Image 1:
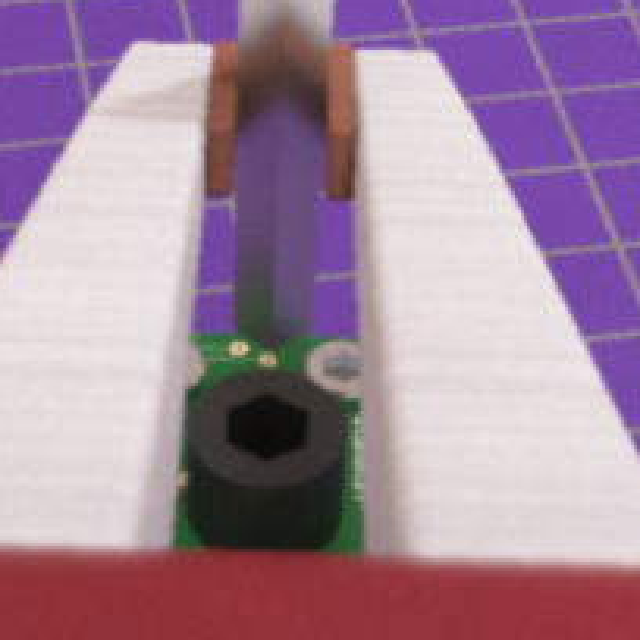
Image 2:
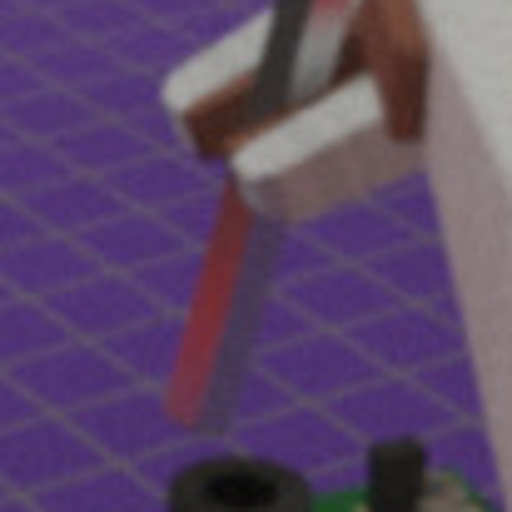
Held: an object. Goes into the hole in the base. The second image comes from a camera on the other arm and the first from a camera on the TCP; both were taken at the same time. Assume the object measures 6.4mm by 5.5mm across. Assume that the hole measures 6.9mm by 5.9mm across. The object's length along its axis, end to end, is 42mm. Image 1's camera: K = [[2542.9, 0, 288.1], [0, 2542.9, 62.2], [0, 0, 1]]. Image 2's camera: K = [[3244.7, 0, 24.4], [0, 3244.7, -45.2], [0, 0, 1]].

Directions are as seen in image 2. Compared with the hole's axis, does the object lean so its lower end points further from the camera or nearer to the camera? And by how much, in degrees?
Nearer, 7°
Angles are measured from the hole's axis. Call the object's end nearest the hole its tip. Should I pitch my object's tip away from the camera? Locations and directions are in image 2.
Yes.
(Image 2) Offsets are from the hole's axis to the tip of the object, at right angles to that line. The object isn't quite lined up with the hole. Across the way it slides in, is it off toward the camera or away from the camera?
toward
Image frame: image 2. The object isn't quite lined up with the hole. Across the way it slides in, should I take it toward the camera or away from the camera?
away
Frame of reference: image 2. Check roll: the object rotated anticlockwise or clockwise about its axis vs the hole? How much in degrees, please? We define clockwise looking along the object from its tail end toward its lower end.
0°
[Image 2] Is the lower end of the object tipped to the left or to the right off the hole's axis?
Left
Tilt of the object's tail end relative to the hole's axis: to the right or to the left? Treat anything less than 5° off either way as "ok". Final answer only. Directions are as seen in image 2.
Right
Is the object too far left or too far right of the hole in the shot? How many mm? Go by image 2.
Left, 3.7 mm
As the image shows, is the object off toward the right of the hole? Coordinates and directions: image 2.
No
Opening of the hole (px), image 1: [267, 426]
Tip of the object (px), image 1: [272, 315]
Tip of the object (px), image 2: [196, 419]
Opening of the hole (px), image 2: [240, 491]
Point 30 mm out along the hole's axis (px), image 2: [252, 149]
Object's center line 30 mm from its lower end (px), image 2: [295, 66]
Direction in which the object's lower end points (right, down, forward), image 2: [-0.24, 0.94, 0.25]
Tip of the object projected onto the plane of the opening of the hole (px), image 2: [194, 499]
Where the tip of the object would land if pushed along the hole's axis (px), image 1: [270, 387]
